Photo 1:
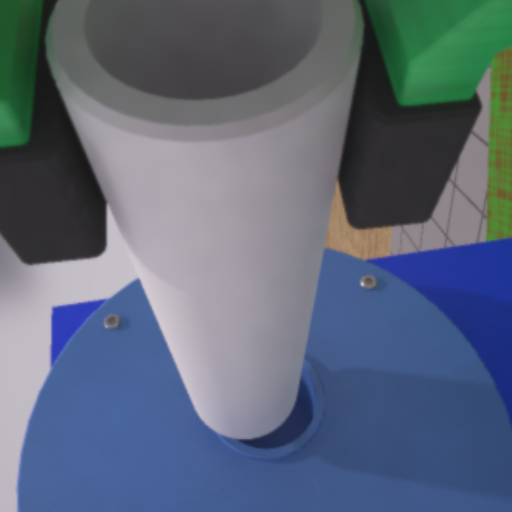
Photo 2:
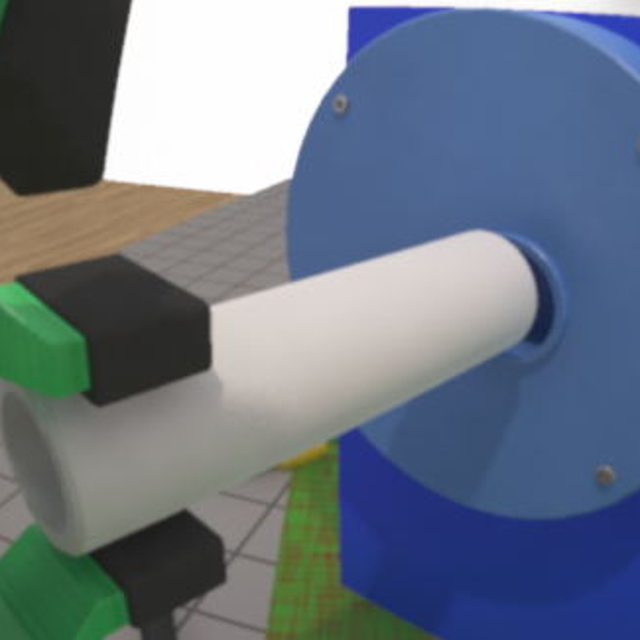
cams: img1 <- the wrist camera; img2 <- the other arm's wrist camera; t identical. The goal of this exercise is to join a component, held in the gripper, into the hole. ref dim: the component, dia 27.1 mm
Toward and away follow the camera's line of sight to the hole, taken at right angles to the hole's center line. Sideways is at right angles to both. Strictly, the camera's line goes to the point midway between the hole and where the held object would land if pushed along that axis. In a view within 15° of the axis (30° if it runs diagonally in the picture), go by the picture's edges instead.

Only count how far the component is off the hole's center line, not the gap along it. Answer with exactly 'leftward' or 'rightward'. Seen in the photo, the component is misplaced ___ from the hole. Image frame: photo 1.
leftward
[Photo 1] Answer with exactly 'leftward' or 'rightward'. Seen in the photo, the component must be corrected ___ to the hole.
rightward
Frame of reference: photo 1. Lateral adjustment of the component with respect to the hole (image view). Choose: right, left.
Right
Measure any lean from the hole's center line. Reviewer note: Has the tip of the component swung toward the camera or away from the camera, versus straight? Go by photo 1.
The tip has swung 2° away from the camera.
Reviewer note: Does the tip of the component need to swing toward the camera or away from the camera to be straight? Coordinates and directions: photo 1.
The tip needs to swing 2° toward the camera.
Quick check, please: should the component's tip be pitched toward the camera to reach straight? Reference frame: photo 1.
Yes
